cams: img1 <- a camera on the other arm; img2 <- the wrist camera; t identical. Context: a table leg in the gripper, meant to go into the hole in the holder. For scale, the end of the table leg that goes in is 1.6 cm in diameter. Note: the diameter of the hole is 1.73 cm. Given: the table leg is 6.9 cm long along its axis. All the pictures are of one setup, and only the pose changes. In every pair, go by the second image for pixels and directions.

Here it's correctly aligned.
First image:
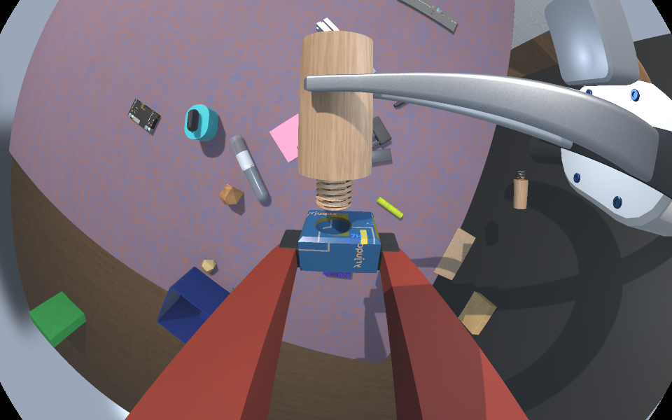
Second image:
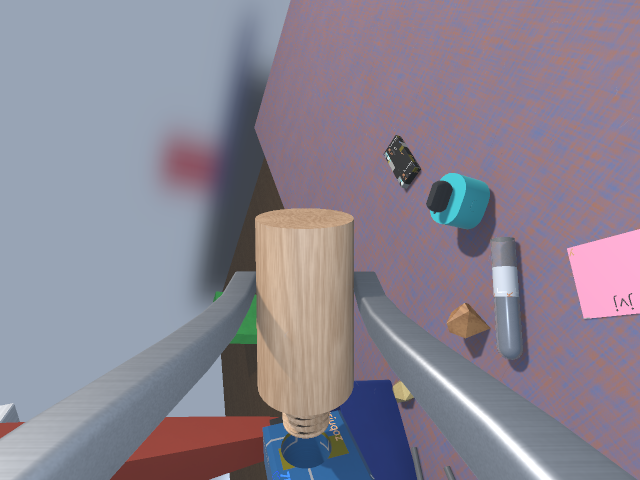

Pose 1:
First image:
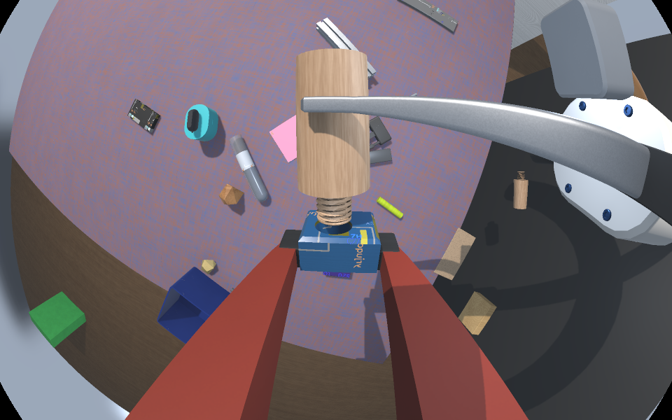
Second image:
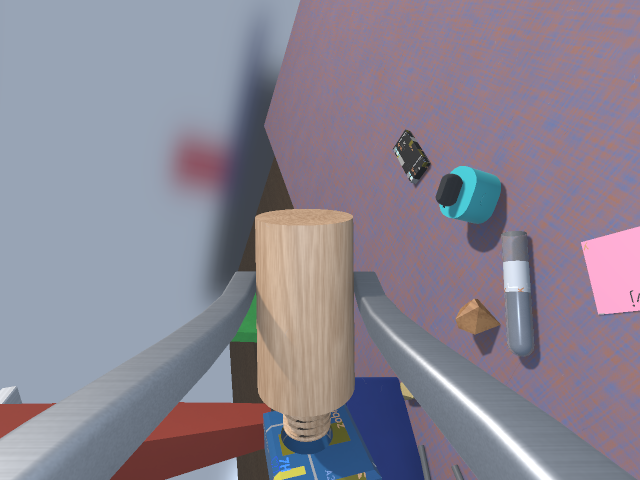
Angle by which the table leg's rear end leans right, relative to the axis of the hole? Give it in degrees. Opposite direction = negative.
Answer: 0
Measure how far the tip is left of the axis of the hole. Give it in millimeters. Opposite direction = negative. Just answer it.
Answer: 0.0
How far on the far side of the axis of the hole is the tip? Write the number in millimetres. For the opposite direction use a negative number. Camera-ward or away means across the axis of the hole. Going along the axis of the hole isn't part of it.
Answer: -0.4
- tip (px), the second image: (306, 424)
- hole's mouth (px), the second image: (307, 432)
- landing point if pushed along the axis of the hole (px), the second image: (307, 433)

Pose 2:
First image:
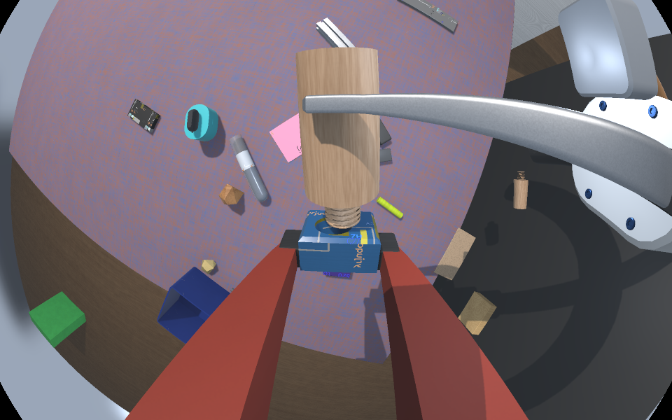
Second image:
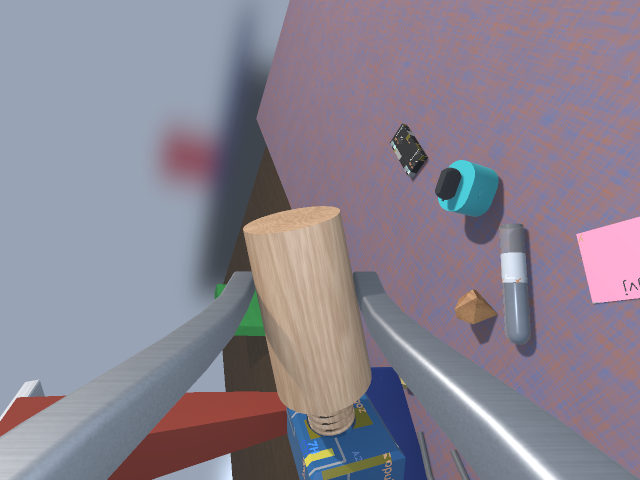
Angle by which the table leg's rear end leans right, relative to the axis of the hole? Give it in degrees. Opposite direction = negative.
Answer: -10
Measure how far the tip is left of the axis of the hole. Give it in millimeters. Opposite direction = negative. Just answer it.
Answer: -0.3
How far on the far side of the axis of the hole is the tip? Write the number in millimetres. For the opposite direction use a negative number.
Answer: -4.4
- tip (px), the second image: (332, 417)
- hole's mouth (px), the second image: (331, 417)
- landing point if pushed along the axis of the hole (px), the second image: (331, 427)

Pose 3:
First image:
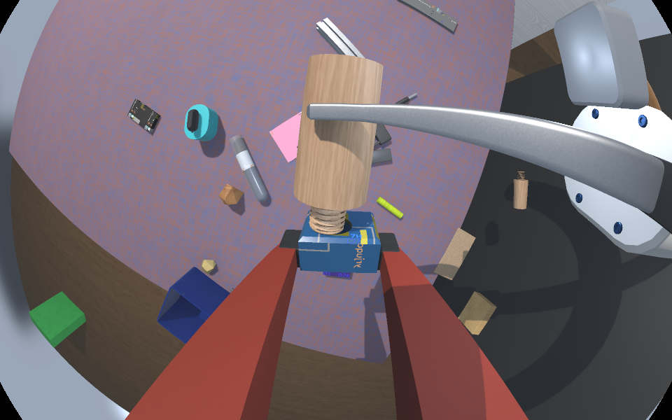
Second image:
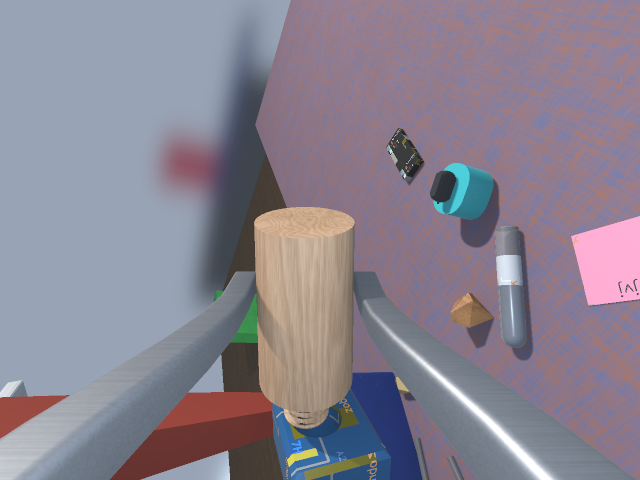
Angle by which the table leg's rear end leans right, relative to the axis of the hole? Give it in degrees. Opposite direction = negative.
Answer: 0
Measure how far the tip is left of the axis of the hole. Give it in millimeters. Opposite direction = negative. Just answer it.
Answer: 3.5
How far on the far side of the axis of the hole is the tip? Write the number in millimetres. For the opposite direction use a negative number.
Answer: 2.2
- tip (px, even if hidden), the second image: (306, 410)
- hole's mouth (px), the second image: (316, 417)
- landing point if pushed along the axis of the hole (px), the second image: (306, 412)

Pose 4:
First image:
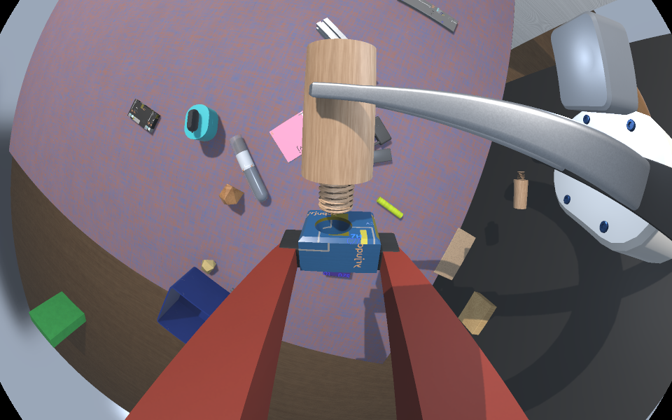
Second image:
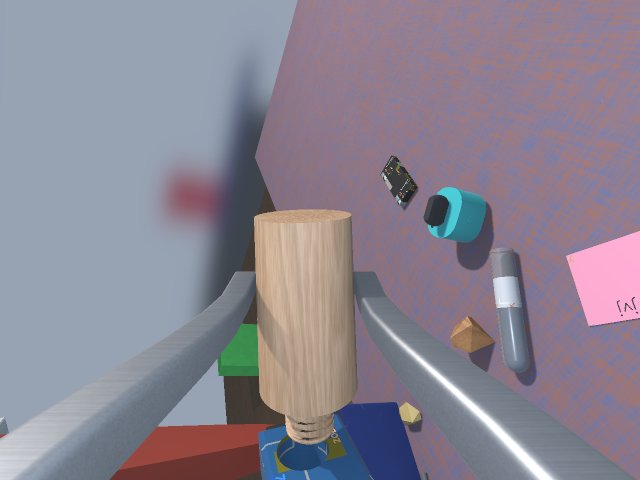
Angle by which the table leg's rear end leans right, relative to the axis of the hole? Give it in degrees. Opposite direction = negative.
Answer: 0
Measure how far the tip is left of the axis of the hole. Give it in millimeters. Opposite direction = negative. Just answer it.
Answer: -2.5
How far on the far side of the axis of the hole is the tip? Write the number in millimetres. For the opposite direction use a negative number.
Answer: -0.2
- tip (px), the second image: (310, 427)
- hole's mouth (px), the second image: (303, 449)
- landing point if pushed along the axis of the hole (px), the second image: (310, 449)
